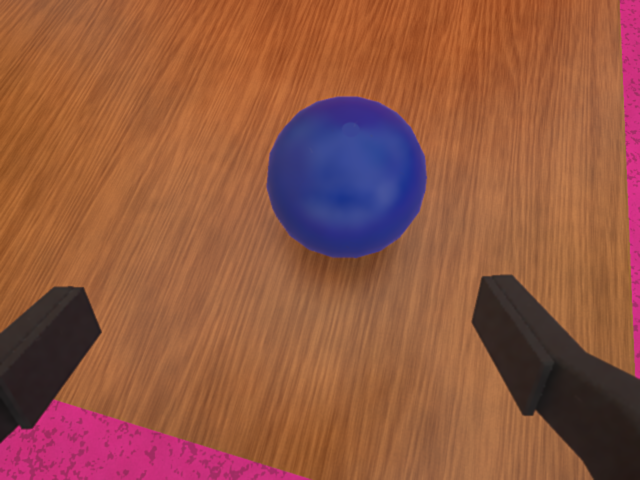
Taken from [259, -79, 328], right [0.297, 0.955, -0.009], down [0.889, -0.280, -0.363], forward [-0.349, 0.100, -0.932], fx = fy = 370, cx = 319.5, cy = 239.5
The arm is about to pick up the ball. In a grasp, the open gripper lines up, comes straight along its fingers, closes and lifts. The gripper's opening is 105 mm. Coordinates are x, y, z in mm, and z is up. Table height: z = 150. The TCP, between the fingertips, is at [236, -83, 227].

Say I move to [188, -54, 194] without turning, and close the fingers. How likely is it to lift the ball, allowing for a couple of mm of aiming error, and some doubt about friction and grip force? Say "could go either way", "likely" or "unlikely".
could go either way
